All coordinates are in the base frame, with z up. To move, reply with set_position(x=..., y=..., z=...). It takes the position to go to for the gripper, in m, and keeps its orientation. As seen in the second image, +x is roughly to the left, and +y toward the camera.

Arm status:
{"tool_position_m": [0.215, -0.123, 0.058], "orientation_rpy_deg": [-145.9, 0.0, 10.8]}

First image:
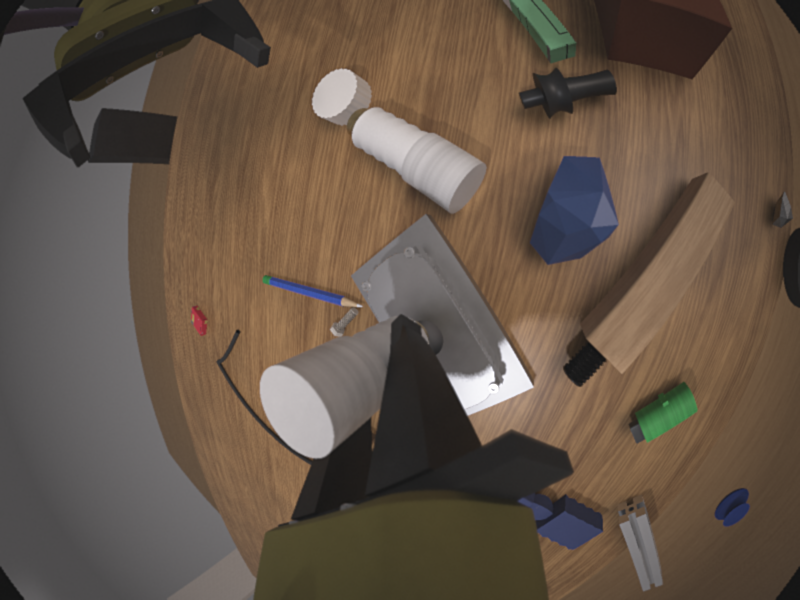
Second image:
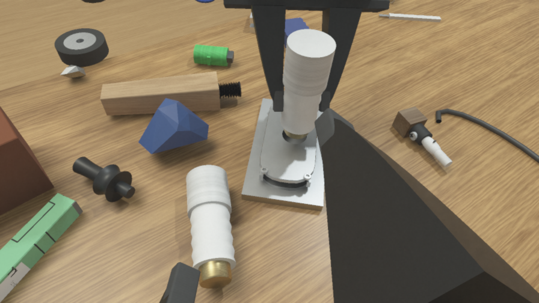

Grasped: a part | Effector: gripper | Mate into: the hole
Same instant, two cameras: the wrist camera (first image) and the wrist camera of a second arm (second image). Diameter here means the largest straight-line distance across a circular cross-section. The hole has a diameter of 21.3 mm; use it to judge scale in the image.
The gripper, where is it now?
[0.215, -0.123, 0.058]
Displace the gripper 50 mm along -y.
set_position(x=0.215, y=-0.173, z=0.058)
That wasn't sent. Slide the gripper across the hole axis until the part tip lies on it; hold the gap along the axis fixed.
set_position(x=0.216, y=-0.128, z=0.058)
